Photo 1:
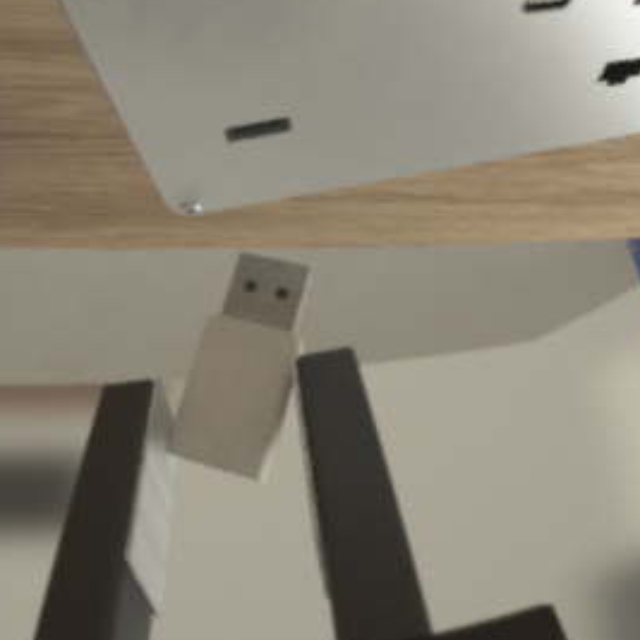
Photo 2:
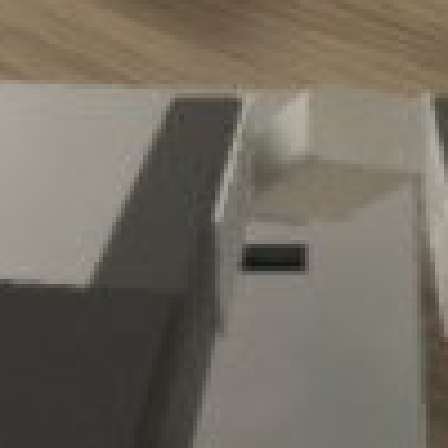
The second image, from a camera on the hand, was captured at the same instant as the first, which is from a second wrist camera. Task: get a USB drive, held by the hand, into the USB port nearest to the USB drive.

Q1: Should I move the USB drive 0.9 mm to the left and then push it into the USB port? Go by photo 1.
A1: No. That move goes the wrong way. Swing the USB drive's back end 24° to the right, pivoting on its tip. Move the USB drive 0.9 mm to the right. Then guide it straight in.
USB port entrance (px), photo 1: (258, 129)
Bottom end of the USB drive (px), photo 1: (276, 263)
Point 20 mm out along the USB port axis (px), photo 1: (275, 226)
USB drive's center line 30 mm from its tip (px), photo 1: (224, 438)
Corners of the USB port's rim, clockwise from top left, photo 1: (223, 128), (289, 116), (291, 130), (227, 142)
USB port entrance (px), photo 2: (267, 258)
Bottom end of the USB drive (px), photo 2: (262, 206)
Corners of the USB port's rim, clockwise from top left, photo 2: (228, 243), (307, 244), (307, 273), (227, 272)
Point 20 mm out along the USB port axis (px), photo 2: (258, 221)
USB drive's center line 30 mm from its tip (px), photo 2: (352, 141)
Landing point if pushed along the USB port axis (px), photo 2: (273, 258)
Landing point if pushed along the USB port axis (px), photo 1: (253, 130)
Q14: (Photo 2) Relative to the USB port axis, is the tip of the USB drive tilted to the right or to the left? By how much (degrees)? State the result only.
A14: Left, 23°
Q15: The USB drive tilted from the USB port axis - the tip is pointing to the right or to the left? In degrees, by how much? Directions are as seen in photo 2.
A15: Left, 23°
